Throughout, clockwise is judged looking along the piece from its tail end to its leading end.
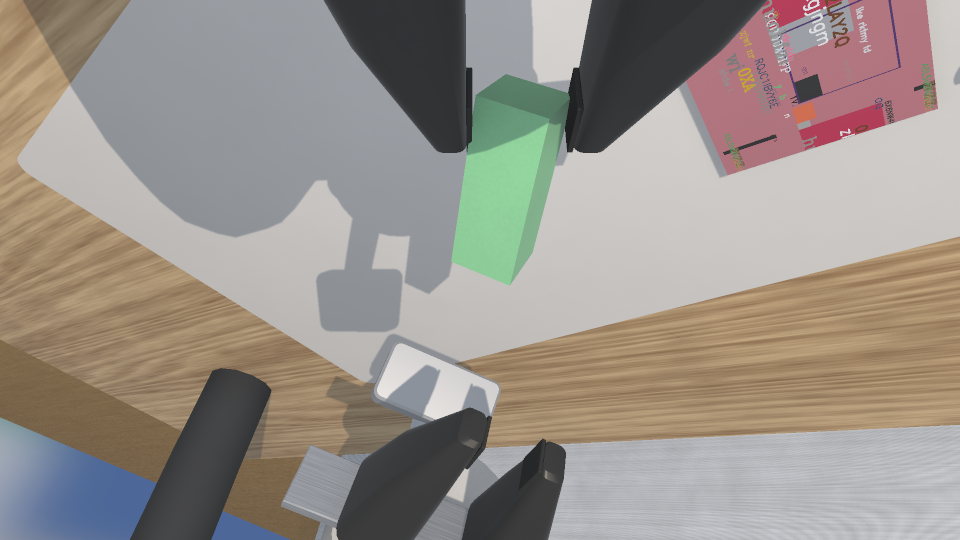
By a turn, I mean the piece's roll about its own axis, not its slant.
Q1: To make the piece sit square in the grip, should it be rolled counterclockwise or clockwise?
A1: Counterclockwise
